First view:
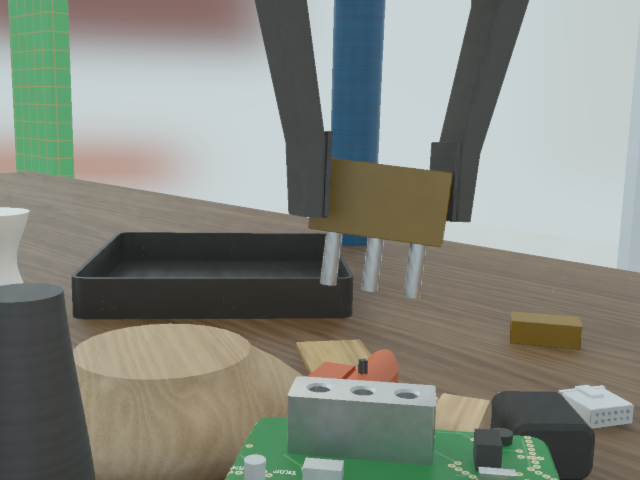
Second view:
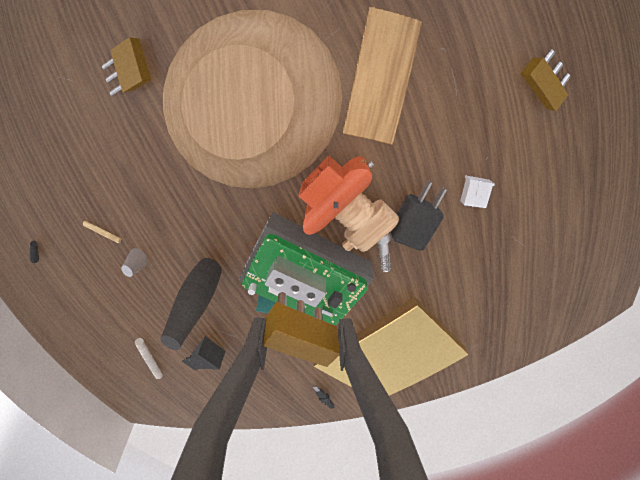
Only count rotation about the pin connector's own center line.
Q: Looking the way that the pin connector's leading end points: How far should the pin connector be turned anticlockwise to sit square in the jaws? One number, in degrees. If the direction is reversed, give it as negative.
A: 32
